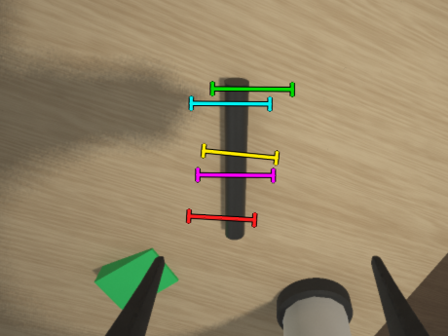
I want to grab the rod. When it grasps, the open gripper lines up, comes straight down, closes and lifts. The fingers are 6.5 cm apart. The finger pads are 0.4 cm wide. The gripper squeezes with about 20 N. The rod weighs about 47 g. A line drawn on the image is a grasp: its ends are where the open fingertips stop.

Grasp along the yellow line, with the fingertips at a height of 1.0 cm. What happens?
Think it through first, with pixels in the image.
Open fingertips: (203, 150) and (276, 157)
Way in: clear.
The fingers overlap it by 1.0 cm from their tips.
Width at the pads: 1.9 cm
Once gripped, the pads press on it head-on.
Weight: about 47 g
Center of mass: (235, 166), 1.3 cm horizontally from the middle of where it's gripped
The pads can hold that.
Answer: It's held firmly, and lifts cleanly.
